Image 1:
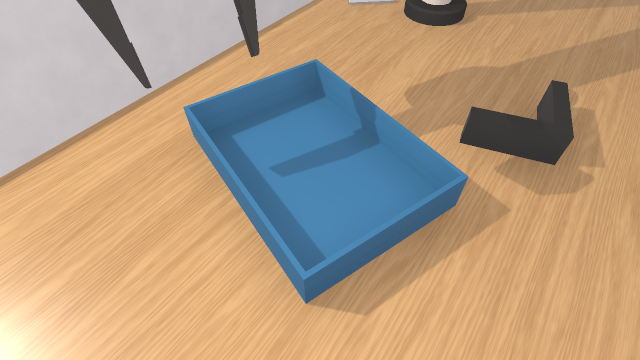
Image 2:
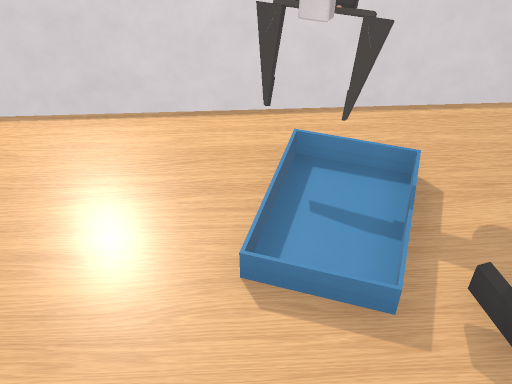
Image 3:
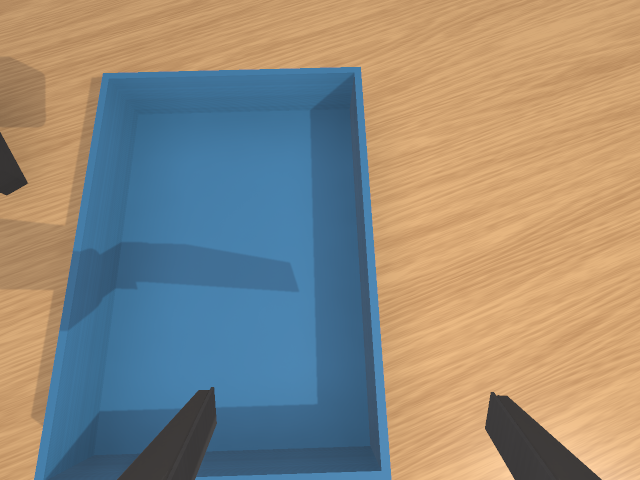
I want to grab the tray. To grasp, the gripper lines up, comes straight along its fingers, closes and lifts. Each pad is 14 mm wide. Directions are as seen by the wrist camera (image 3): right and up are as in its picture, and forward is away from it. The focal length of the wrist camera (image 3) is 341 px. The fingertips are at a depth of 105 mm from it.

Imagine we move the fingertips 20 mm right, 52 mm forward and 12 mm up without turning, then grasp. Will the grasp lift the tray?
No
